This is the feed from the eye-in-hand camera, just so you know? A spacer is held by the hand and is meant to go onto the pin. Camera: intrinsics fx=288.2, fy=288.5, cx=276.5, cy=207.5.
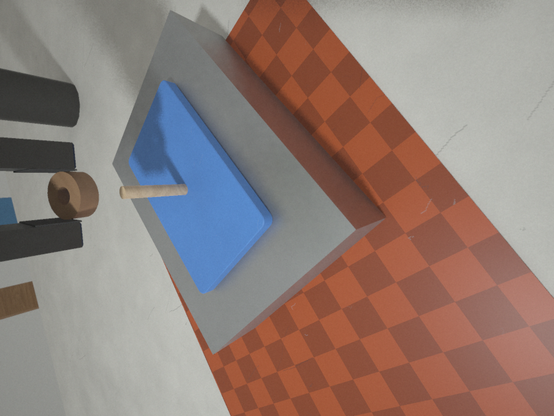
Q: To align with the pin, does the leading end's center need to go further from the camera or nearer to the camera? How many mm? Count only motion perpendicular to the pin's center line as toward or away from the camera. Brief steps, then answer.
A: Leading end at [83, 194], pin at [122, 192]
Gap along the axis ≈ 16.3 mm
Pushed straight on, it lands at [121, 192]
Its miss has a component of 1.3 px further from the camera
Scale that way ≈ 0.98 px/mm
Offset = 1.3 / 0.98 = 1.3 mm
=> Nearer, 1.3 mm
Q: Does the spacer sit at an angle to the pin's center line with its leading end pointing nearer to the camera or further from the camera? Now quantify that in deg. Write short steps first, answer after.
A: If it were straight, the spacer would be seen about 71° from end-on
It's seen about 54° from end-on
Its rear end leans 71 - 54 = 17° nearer to the camera, so its leading end points further from the camera
=> Further, 17°
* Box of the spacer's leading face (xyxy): [67, 171, 99, 216]
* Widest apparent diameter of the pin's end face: 13 px
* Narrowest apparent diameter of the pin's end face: 6 px
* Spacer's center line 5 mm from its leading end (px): [71, 195]
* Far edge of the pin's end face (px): [119, 192]
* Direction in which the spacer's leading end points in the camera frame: [0.35, -0.11, 0.93]
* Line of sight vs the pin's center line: 65°
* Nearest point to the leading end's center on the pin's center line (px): [84, 194]
